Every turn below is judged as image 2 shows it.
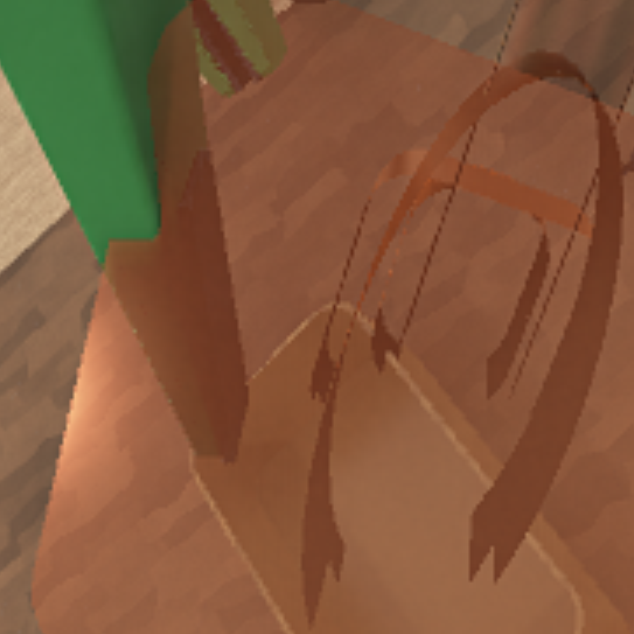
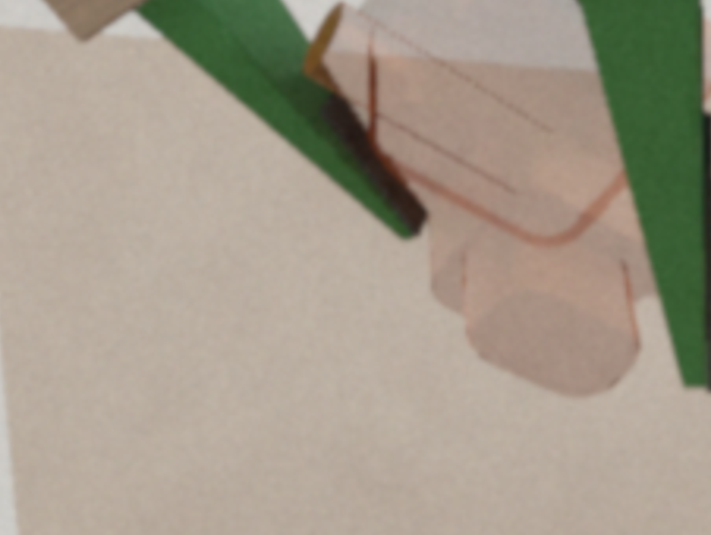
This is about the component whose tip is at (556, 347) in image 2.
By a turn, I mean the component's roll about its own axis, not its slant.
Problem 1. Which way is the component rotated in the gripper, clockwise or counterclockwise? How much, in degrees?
Counterclockwise, 20°
